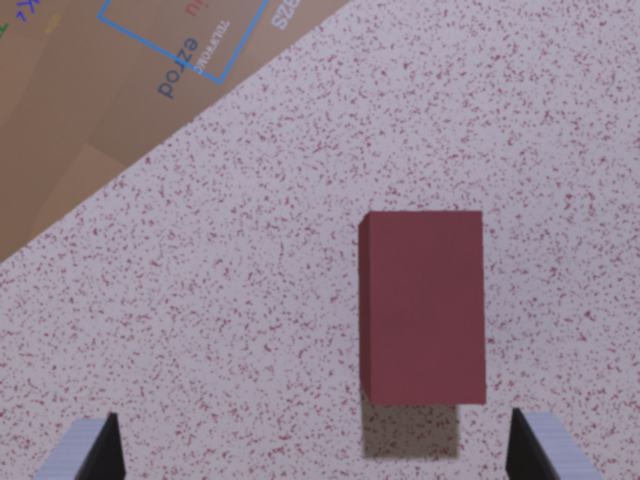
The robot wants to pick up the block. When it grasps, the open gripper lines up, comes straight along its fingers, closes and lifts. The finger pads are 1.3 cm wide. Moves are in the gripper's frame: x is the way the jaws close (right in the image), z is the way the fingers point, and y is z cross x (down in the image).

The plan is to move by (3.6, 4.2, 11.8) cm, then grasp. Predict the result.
It's held firmly, and lifts cleanly.

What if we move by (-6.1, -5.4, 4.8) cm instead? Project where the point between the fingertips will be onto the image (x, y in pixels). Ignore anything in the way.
(14, 77)

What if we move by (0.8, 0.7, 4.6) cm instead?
(347, 335)

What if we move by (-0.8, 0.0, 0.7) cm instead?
(268, 415)
